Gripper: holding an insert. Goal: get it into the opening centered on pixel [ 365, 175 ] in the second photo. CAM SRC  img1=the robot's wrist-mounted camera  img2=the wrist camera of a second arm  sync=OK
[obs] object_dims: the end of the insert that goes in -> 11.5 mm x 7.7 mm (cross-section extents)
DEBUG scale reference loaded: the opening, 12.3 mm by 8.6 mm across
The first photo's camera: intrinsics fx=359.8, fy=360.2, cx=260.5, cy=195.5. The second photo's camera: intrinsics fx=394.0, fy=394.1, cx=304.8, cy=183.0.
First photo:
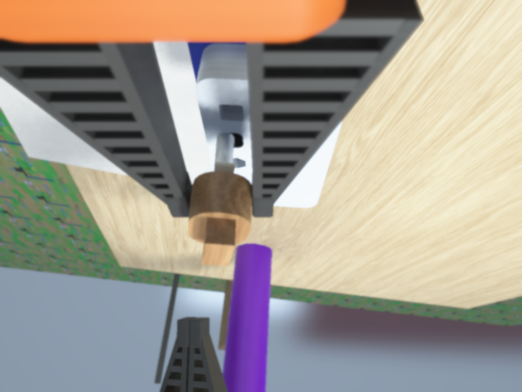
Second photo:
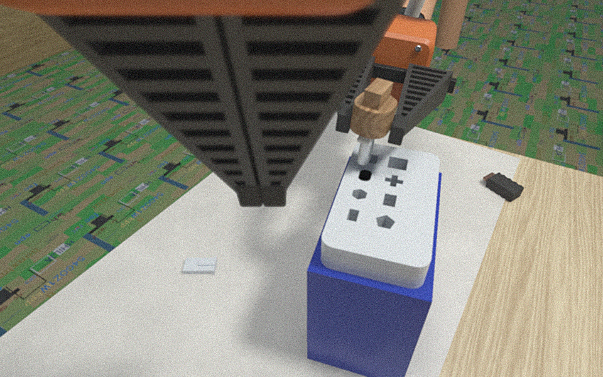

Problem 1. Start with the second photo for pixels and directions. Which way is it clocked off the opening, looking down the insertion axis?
Clockwise

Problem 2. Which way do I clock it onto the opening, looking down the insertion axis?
Counterclockwise

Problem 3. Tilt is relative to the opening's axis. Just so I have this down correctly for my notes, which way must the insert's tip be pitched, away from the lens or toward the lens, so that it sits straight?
Away

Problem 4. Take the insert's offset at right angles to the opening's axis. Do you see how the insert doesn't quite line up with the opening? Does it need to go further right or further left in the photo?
It needs to go further right.

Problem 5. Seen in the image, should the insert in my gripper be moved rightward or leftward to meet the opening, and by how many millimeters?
Rightward, 2.3 mm

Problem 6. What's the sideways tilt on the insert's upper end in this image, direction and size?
Right, 4.5°

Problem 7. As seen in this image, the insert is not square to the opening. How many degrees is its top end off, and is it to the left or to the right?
4.5 degrees, to the right

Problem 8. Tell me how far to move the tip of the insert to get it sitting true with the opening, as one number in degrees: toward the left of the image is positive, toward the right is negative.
-4.5°

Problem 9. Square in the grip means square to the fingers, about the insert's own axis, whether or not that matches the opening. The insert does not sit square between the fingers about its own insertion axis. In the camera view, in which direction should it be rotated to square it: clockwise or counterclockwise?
Counterclockwise

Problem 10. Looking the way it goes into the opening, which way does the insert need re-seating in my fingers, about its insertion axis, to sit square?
Counterclockwise

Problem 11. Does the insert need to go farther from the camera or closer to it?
Closer to the camera, by 8.2 mm.

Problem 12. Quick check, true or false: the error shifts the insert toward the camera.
False
